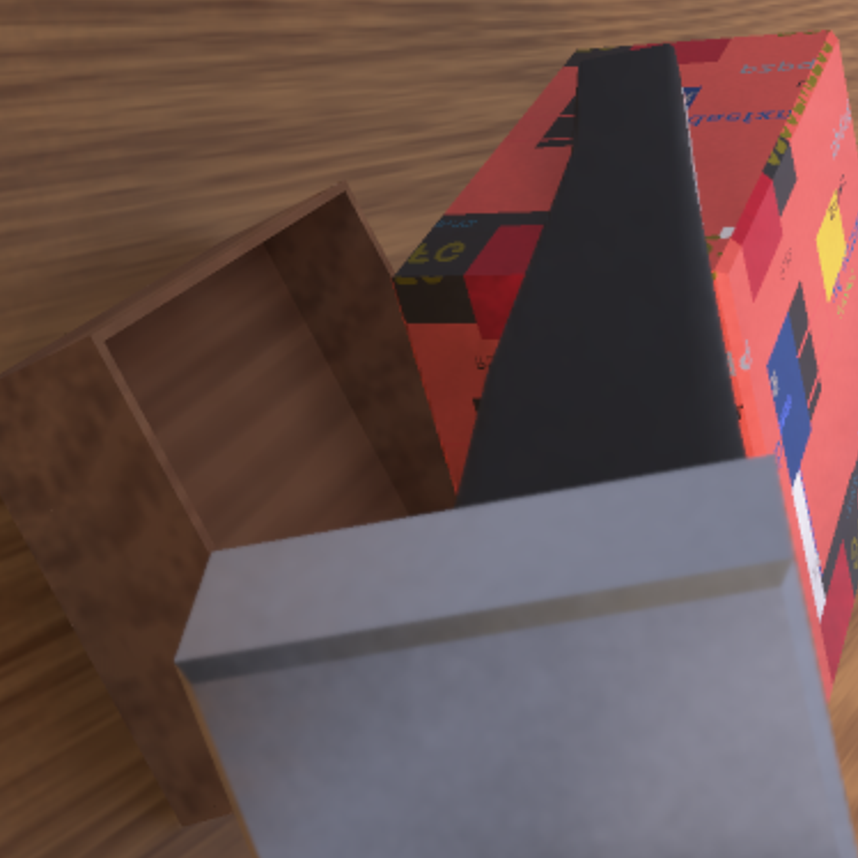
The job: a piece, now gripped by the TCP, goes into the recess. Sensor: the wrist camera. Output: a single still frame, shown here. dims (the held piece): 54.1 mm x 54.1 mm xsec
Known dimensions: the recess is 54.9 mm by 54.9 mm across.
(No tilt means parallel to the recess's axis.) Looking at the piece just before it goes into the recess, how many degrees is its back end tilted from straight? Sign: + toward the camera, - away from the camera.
-5°
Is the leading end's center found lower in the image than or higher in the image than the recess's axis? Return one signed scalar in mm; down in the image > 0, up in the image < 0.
-1
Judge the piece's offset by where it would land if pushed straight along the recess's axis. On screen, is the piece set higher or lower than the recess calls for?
higher
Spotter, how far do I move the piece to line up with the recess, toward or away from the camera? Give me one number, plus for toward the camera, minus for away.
-3 mm
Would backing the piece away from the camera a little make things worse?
No
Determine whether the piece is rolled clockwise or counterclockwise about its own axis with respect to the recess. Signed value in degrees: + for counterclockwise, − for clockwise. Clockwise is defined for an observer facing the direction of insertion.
11
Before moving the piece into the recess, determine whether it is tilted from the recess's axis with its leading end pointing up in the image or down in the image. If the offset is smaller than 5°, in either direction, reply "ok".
up
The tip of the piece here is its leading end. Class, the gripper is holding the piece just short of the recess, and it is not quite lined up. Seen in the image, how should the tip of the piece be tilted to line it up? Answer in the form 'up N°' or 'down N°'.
down 20°
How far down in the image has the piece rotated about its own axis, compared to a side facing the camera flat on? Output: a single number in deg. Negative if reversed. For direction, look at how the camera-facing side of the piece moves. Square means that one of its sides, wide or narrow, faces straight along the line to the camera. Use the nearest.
34
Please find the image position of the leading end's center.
(544, 354)
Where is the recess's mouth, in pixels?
(340, 445)
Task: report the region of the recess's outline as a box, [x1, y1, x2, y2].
[103, 190, 524, 767]
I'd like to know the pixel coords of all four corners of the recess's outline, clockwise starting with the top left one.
(103, 341), (345, 190), (524, 525), (335, 767)
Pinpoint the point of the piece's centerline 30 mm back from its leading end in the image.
(794, 355)
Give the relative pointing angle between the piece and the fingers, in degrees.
71°
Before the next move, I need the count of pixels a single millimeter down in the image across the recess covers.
7.9
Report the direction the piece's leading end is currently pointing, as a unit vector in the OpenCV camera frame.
[-0.92, 0.07, 0.40]
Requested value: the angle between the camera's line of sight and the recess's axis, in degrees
52°
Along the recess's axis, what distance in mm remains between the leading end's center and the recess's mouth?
35 mm
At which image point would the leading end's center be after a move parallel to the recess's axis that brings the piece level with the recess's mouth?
(326, 442)
